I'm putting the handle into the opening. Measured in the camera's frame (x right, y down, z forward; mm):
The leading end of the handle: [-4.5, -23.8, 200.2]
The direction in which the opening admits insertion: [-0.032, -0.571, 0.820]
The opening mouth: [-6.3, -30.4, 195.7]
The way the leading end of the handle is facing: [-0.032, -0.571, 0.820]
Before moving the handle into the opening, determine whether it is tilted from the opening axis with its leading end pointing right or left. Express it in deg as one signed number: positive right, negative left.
0

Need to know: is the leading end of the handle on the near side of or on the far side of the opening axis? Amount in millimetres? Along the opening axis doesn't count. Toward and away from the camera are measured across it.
far side, 8.1 mm

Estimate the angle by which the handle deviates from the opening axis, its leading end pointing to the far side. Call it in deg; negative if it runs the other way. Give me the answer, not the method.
0
